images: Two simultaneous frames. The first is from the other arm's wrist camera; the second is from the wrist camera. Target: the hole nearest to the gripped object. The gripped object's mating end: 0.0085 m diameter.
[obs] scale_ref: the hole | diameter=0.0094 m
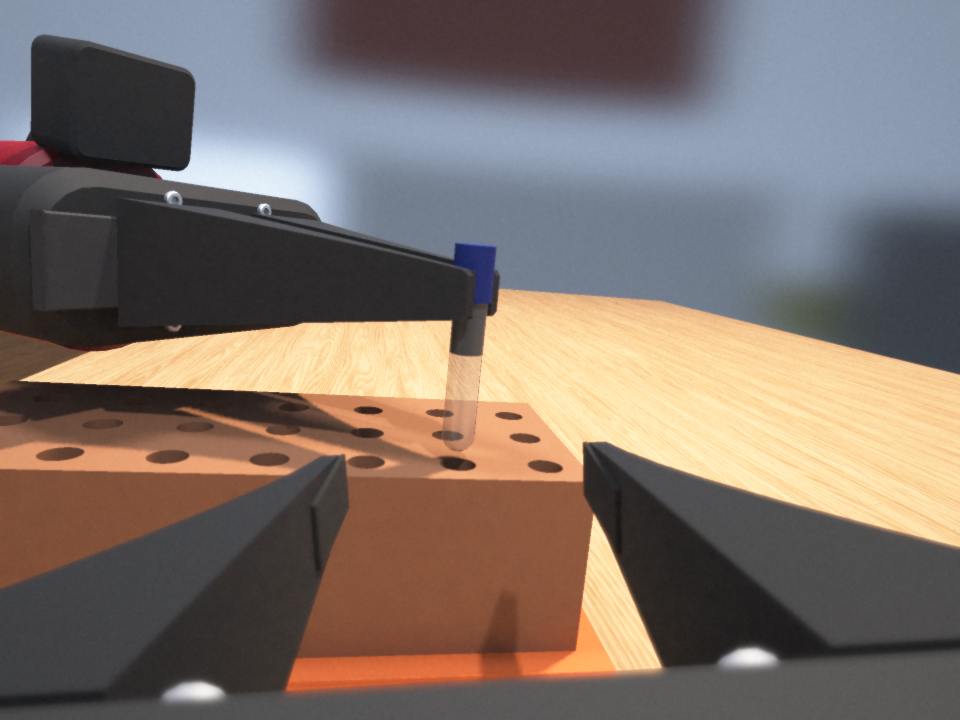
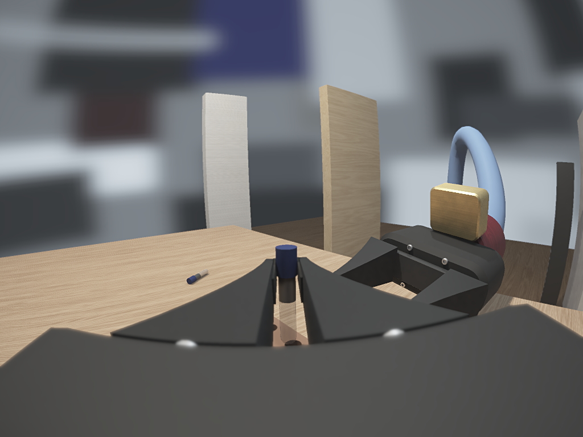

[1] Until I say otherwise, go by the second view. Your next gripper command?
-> Shift the gripped object 2.4 mm right and 1.8 mm farther from the camera. Then slide it straight in.
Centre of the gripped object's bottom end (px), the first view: [457, 450]
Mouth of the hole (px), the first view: [458, 464]
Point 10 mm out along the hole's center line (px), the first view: [461, 426]
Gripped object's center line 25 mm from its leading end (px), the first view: [465, 356]
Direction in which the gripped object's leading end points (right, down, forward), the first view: [-0.09, 0.98, 0.20]
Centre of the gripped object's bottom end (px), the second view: [288, 342]
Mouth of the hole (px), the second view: [293, 344]
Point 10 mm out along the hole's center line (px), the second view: [292, 329]
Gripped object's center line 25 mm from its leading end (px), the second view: [287, 301]
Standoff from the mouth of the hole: 2.7 mm
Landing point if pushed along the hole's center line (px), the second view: [288, 346]
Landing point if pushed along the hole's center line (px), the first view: [456, 460]
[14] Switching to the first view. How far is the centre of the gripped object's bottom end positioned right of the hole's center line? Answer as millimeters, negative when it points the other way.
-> -0.6
